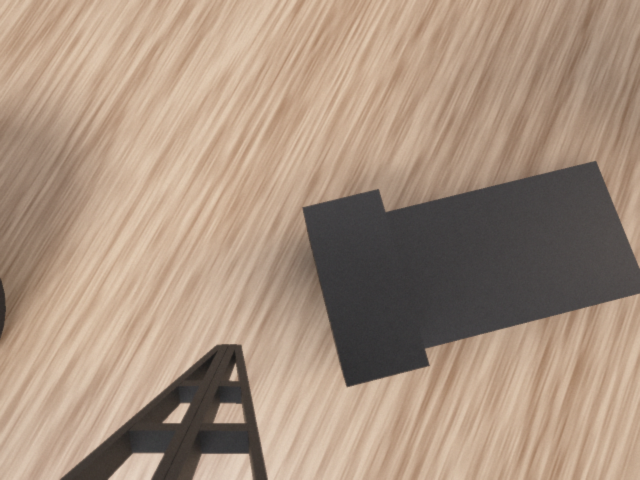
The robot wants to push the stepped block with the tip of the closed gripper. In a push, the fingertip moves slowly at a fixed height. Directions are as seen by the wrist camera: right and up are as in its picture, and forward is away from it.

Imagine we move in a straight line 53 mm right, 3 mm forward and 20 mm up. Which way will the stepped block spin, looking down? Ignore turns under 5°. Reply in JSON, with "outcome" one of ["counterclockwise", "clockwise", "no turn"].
{"outcome": "no turn"}

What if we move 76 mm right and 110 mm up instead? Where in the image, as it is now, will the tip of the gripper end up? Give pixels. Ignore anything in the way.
(468, 4)
